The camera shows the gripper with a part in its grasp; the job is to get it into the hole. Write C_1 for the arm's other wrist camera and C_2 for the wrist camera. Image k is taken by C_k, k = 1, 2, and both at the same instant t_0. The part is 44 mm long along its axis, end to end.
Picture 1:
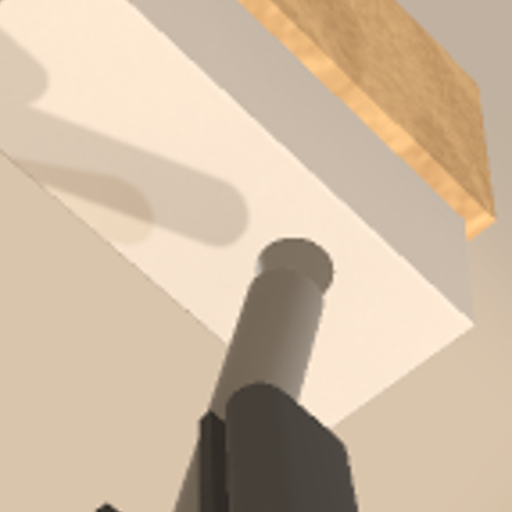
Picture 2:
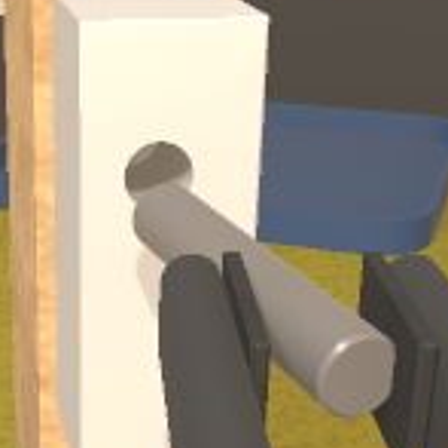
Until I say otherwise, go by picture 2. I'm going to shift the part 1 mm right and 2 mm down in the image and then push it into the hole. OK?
Not yet. That move goes the wrong way. Tilt the part's rear end 10° left, pivoting on its tip. Move the part 1 mm right and 2 mm up in the image. Then guide it straight in.
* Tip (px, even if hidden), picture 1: [286, 296]
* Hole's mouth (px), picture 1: [294, 271]
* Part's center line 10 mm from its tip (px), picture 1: [267, 360]
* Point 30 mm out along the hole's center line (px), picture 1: [276, 443]
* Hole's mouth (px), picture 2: [158, 176]
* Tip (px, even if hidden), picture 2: [163, 215]
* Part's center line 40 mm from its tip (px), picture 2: [338, 359]
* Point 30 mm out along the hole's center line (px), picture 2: [223, 263]
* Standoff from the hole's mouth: 9 mm
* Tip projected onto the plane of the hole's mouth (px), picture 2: [147, 192]
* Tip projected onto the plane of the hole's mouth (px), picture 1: [291, 253]
